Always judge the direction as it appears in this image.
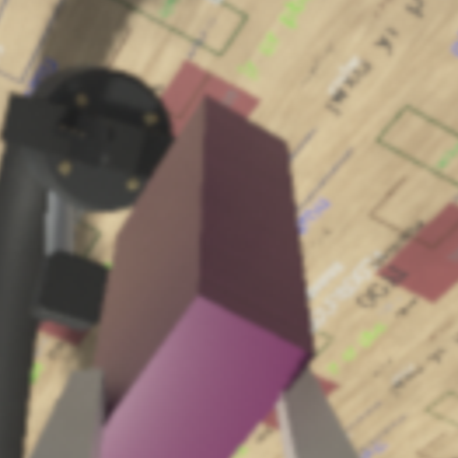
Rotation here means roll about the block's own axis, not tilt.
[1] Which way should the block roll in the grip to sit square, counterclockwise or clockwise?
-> Counterclockwise
